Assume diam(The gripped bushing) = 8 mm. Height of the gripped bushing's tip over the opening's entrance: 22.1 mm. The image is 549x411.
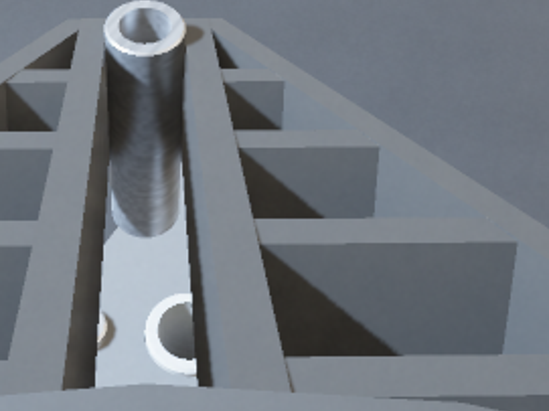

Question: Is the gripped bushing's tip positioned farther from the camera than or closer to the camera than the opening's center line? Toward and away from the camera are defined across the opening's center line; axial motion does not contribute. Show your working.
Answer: Bottom at (145, 209), opening at (188, 330)
Gap along the axis ≈ 22.1 mm
Pushed straight in, it lands at (145, 309)
Its miss has a component of 19.3 px farther from the camera
Scale that way ≈ 6.92 px/mm
Offset = 19.3 / 6.92 = 2.8 mm
=> Farther
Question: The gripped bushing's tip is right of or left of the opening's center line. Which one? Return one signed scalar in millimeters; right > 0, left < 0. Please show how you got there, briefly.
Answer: Bottom at (145, 209), opening at (188, 330)
Gap along the axis ≈ 22.1 mm
Pushed straight in, it lands at (145, 309)
Its miss has a component of 43.2 px left
Scale that way ≈ 7.56 px/mm
Offset = 43.2 / 7.56 = 5.7 mm
=> -5.7
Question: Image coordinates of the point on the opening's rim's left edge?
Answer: (157, 329)
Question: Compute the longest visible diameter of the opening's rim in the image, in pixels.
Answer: 63 px
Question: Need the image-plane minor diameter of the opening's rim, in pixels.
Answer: 57 px
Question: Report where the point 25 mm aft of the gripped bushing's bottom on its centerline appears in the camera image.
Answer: (145, 59)
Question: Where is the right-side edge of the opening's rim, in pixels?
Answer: (220, 331)
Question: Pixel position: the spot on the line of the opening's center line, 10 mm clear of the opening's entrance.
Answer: (190, 288)
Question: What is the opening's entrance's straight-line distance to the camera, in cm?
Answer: 13.3 cm
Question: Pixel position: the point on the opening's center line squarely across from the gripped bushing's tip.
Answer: (193, 230)
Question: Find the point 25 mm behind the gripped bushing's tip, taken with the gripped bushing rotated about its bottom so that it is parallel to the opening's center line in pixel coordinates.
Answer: (145, 59)
